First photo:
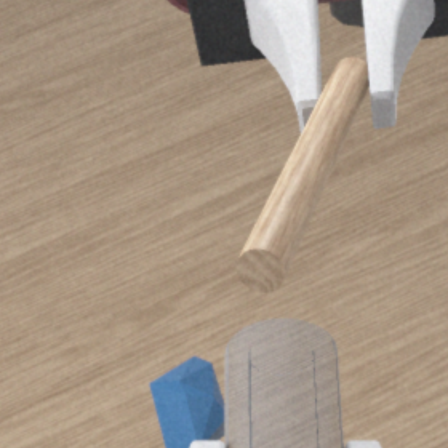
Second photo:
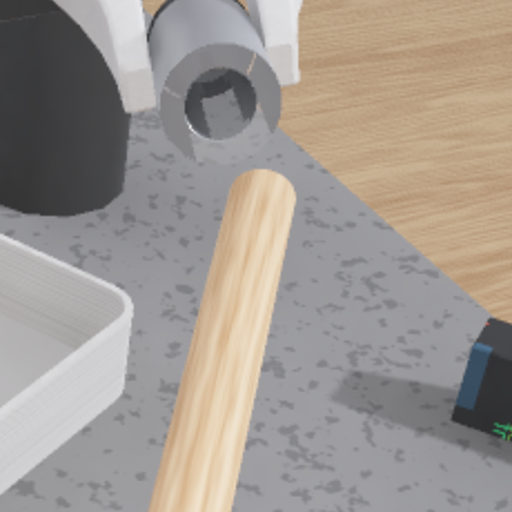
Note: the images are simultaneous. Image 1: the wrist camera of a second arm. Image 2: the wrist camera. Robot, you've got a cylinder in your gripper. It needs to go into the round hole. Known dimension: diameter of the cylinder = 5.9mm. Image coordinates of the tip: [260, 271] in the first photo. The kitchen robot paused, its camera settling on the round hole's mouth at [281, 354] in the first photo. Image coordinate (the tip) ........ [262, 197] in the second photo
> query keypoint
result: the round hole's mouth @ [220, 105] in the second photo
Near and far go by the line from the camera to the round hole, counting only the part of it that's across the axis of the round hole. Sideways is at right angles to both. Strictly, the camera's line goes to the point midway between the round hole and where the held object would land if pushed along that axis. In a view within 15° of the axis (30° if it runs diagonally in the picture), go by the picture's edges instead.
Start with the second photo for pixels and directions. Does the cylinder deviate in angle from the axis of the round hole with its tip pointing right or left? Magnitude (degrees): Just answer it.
right, 18°
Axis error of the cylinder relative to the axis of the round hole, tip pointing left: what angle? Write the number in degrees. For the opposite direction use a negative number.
-18
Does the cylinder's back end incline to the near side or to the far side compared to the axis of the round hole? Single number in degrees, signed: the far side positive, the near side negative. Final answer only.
12
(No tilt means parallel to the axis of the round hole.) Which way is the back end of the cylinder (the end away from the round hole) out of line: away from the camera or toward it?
Away from the camera
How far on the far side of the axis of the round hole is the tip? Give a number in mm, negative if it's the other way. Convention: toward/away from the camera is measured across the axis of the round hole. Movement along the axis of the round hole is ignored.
4.5
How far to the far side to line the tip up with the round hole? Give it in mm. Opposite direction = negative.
-4.5
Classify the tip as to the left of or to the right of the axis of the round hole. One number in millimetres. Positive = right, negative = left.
1.0
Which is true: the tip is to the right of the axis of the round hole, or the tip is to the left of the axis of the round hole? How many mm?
right, 1.0 mm
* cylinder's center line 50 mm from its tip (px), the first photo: [345, 91]
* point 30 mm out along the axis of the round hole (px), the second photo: [253, 209]
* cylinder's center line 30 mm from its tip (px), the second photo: [208, 429]
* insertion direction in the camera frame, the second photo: [0.00, -0.50, 0.86]
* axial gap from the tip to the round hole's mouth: 15.4 mm
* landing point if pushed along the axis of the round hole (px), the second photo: [244, 145]
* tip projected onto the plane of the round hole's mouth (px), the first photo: [262, 378]
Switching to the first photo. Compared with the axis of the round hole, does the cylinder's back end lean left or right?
right
